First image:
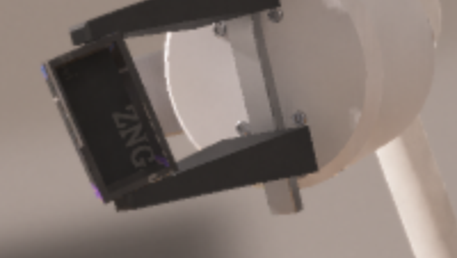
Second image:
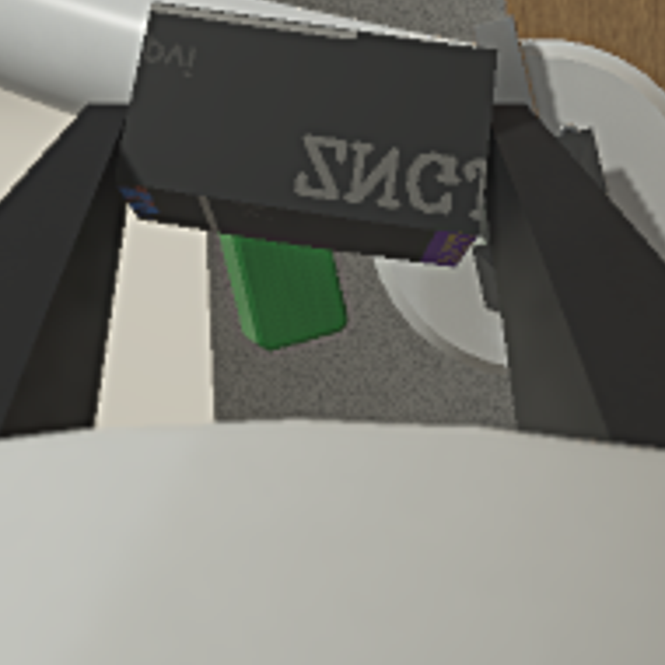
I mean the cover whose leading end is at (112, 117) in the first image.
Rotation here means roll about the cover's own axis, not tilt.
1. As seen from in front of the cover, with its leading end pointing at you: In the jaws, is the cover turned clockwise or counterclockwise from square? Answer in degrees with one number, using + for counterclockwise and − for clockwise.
8.6
